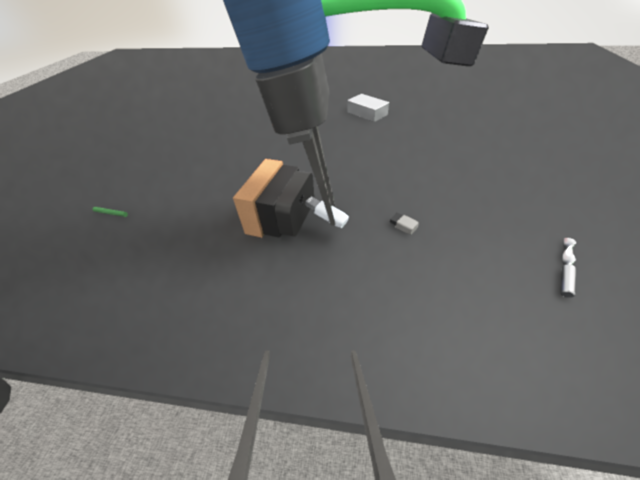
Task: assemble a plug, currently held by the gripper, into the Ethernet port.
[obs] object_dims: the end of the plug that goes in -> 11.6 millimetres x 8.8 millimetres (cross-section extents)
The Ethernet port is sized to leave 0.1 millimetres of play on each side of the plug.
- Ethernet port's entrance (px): [301, 198]
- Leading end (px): [308, 200]
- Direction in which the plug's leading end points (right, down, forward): [-0.82, -0.52, 0.23]
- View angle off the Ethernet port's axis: 71°
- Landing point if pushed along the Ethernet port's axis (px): [301, 199]
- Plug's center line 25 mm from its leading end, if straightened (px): [328, 204]
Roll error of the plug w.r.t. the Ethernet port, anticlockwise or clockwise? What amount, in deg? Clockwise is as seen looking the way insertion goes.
Unclear from this view: somewhere between 17° clockwise and 31° anticlockwise. A closer look or another angle would help.
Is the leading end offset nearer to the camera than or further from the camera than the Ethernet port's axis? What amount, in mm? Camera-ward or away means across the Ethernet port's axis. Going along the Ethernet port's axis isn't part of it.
Hard to tell from this view: somewhere between 13.0 mm nearer and 3.0 mm further. A closer look or another angle would help.
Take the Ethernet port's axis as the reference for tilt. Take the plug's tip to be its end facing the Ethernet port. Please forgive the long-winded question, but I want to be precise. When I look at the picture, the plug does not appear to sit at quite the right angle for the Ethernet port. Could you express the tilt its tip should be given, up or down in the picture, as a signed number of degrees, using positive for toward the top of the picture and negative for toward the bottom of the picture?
-19°
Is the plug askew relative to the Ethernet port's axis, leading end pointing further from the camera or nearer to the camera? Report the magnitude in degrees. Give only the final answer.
4° further
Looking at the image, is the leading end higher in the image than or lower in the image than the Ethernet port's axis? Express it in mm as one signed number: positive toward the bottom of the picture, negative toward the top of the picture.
0.8
